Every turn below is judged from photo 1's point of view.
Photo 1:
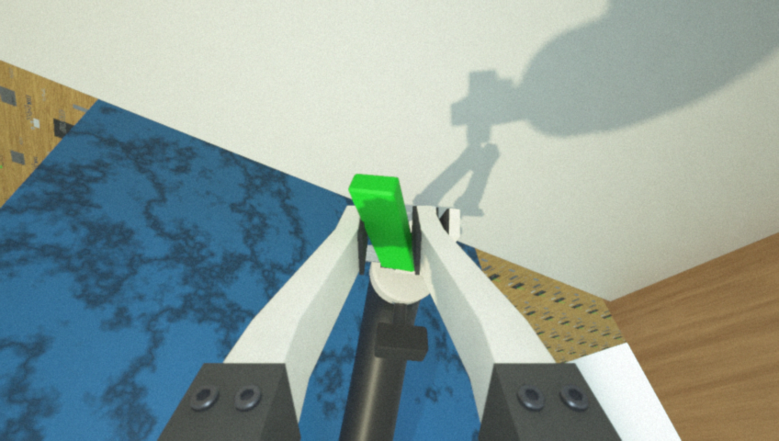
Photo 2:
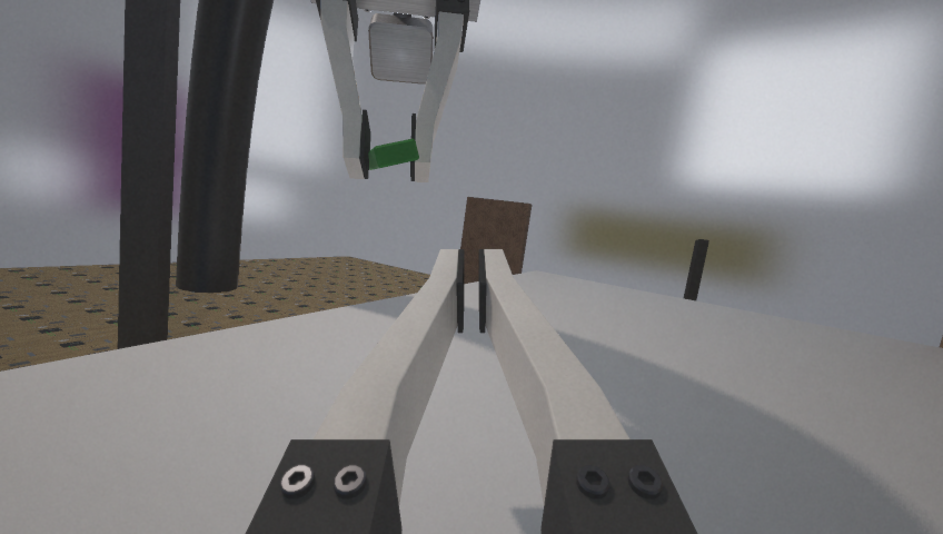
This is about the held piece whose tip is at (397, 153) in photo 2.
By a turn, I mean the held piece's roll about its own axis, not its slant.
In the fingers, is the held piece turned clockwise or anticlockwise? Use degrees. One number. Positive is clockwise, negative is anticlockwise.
+16
